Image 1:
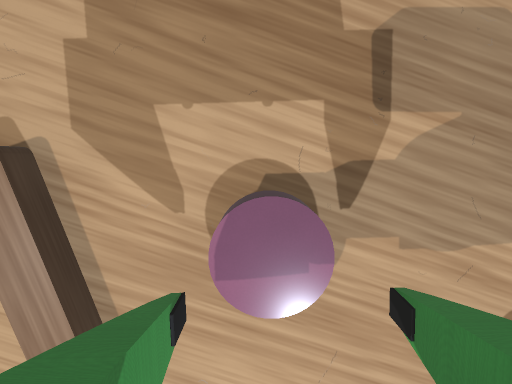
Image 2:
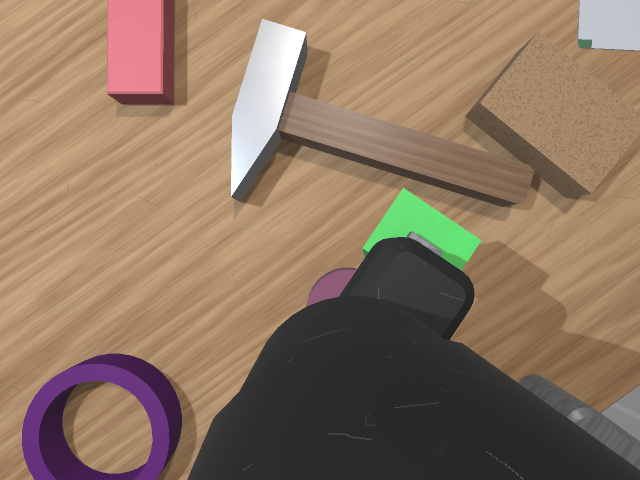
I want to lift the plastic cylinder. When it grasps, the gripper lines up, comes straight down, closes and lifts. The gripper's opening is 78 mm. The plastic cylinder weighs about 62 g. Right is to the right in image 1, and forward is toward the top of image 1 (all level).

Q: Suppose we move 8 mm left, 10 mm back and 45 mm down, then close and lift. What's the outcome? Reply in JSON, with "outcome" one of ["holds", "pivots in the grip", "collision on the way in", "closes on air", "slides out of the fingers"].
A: {"outcome": "holds"}

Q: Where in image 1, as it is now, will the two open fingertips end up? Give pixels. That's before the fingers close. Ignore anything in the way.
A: (190, 282) and (336, 279)

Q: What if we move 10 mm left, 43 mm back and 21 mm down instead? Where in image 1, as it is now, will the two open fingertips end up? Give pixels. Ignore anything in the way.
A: (177, 371) and (344, 368)

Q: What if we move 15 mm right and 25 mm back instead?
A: (225, 366) and (424, 362)

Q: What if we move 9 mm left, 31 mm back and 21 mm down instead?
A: (179, 347) and (347, 343)

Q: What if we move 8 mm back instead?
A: (186, 326) and (388, 321)
